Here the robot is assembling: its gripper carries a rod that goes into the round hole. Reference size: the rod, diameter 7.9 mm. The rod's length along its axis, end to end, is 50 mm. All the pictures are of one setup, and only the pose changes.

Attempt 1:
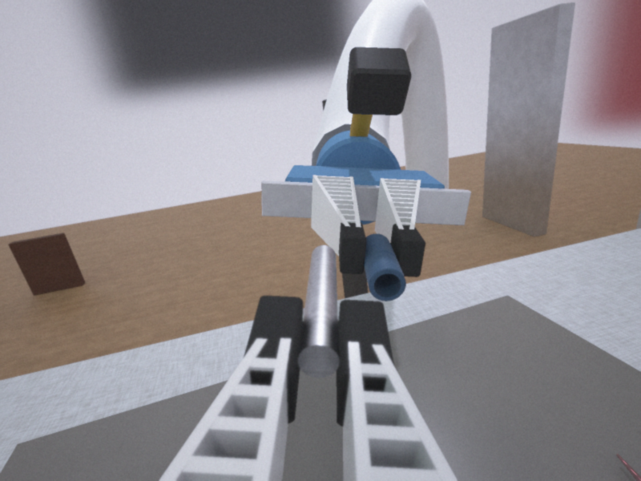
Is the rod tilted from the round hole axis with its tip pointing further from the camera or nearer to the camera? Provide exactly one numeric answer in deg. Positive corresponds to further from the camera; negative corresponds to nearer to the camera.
0.0
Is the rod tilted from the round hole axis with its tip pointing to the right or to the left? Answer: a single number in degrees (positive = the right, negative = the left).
0.0
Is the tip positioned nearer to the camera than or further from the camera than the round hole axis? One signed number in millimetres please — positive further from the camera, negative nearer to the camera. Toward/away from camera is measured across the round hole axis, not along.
-15
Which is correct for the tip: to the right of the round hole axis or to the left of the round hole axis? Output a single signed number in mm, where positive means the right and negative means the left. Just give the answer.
-19

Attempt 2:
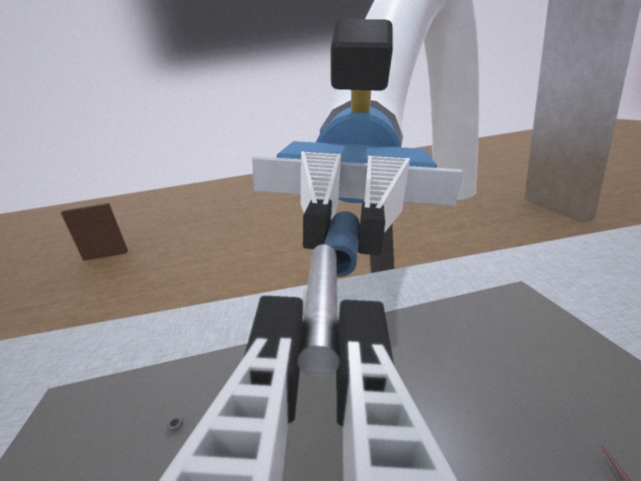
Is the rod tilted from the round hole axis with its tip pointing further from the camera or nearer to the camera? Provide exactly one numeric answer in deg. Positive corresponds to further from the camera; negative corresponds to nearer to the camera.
4.4
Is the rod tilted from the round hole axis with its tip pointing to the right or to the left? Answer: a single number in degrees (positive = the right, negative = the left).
-5.3
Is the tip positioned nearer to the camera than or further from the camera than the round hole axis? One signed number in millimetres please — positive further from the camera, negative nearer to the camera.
-6
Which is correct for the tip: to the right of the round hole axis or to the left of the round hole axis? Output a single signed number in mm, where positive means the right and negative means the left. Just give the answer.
-5

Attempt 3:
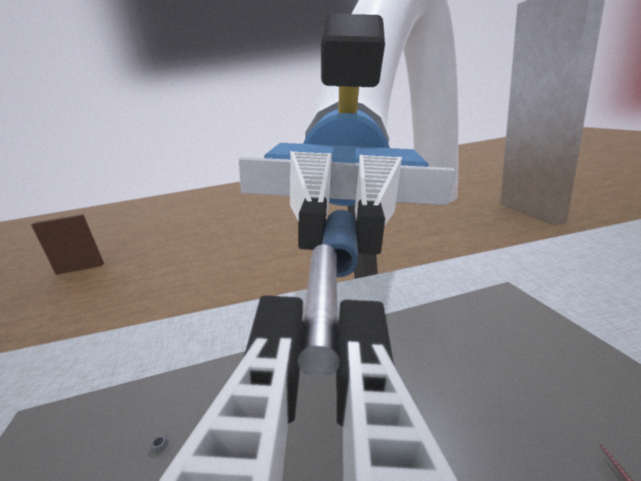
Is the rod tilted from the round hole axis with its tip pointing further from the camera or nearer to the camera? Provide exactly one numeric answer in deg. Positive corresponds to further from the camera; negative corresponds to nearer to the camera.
2.2
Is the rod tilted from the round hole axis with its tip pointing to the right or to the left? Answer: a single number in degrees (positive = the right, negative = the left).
-2.6
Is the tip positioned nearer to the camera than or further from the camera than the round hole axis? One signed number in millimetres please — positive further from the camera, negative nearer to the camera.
-2
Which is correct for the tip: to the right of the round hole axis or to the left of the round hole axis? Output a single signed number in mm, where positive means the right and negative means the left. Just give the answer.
-5

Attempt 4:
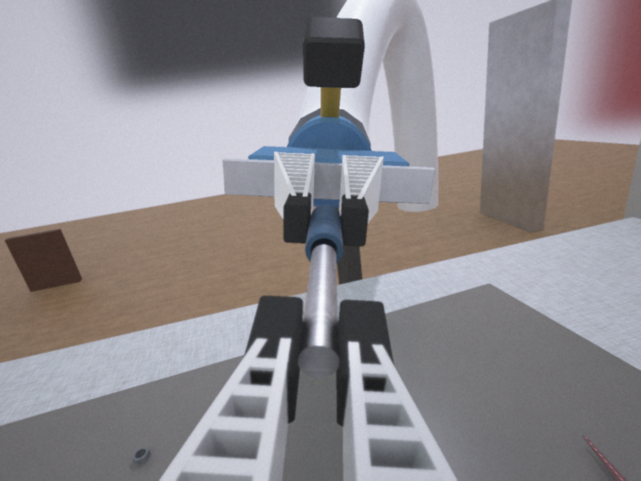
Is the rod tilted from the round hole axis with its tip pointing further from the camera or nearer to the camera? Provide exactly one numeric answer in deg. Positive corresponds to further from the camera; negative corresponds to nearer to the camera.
0.0
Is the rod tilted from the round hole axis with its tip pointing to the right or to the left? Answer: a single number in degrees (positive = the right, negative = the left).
0.0
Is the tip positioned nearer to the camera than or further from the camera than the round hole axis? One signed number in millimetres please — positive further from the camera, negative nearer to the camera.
0
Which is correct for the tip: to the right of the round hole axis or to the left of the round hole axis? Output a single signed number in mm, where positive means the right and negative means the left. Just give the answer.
0

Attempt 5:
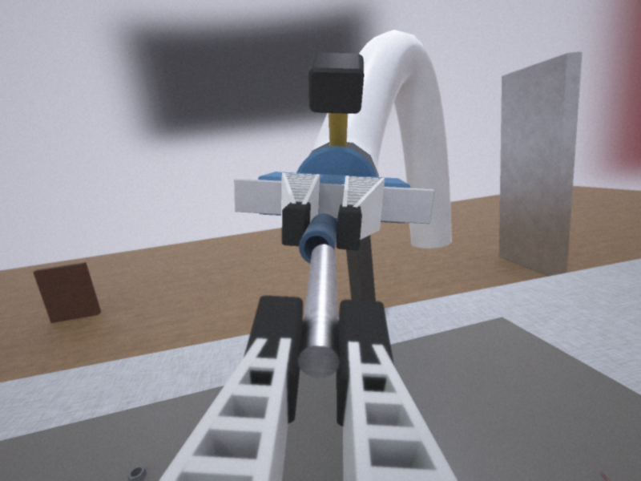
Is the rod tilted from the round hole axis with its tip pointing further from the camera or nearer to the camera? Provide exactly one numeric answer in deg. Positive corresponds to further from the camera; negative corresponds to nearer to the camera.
-5.8
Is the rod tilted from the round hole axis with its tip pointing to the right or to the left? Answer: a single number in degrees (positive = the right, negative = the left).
-4.9
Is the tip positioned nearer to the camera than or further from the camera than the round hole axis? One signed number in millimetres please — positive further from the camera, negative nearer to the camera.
-1
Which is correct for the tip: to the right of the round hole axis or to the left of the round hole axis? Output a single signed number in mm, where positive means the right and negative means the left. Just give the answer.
3

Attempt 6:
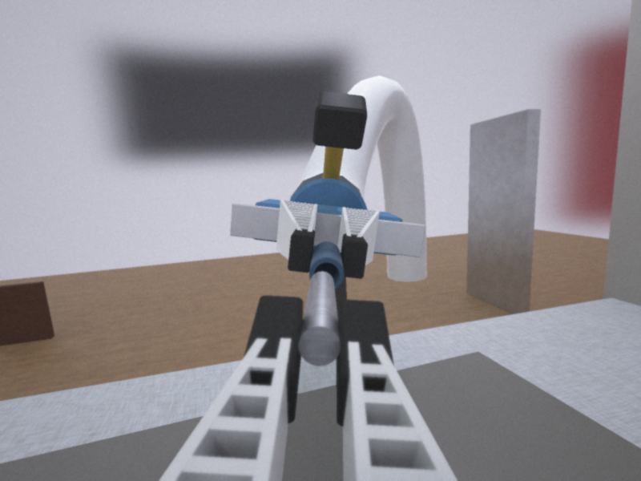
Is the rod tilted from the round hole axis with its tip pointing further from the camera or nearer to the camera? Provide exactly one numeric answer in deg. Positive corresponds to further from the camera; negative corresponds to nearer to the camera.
2.7
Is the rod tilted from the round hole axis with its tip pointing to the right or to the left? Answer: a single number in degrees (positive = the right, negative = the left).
-0.1
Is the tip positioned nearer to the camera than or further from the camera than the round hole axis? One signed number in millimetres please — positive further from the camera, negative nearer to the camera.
0
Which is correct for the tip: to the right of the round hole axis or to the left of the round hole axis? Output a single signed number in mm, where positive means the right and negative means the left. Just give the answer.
-2

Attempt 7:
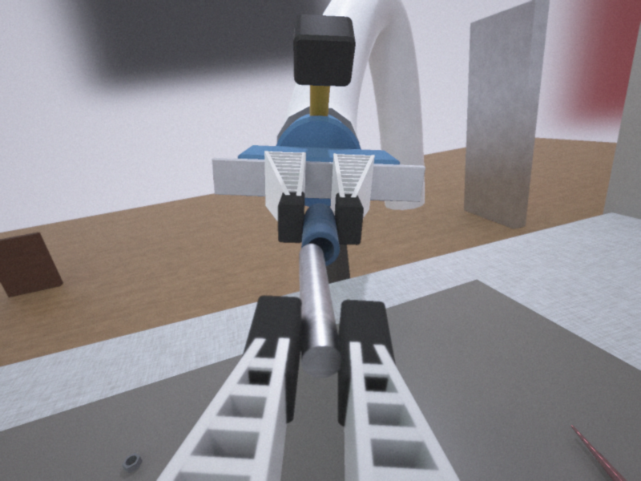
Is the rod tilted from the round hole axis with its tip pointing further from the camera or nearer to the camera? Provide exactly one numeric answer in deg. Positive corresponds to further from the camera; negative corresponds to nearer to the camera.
-0.2
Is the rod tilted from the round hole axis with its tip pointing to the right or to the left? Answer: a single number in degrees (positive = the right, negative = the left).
-3.1
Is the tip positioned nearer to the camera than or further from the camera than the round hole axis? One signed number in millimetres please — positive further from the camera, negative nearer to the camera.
0
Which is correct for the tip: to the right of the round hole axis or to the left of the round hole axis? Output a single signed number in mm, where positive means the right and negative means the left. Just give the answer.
-3

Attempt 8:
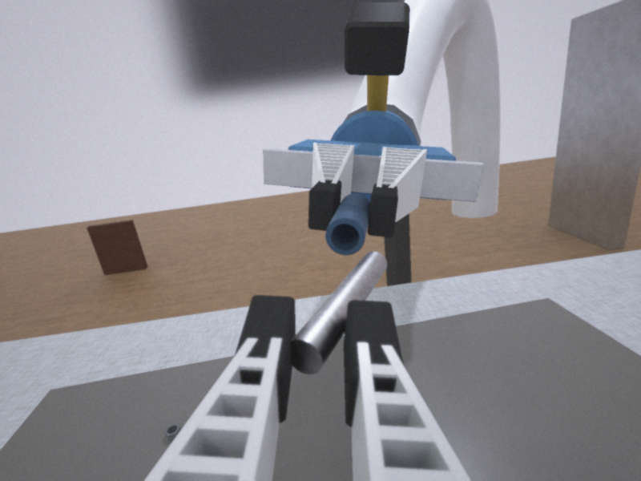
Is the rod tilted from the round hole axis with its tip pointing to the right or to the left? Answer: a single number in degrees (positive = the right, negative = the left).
13.3
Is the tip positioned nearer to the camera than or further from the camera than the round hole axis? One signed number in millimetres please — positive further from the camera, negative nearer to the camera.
5
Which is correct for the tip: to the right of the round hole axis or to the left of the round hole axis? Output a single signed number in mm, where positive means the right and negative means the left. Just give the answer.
11
